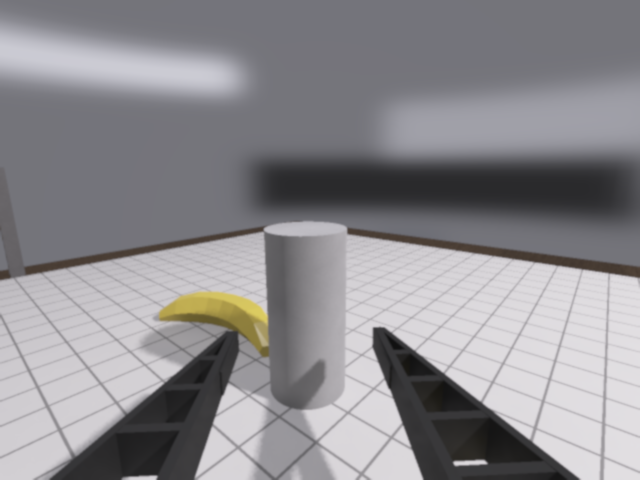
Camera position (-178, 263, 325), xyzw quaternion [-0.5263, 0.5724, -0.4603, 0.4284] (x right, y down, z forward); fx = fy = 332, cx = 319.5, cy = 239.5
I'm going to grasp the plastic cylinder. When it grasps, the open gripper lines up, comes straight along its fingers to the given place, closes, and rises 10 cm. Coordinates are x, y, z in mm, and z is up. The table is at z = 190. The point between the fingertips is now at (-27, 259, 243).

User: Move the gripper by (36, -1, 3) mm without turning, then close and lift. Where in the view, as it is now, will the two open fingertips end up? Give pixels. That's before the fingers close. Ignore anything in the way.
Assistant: (250, 305) and (360, 303)

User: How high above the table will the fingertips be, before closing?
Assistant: 55 mm

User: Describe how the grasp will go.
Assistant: It's held firmly, and lifts cleanly.

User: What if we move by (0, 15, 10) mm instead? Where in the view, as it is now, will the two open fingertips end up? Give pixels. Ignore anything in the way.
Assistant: (205, 323) and (342, 319)

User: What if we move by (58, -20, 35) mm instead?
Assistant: (281, 244) and (383, 242)
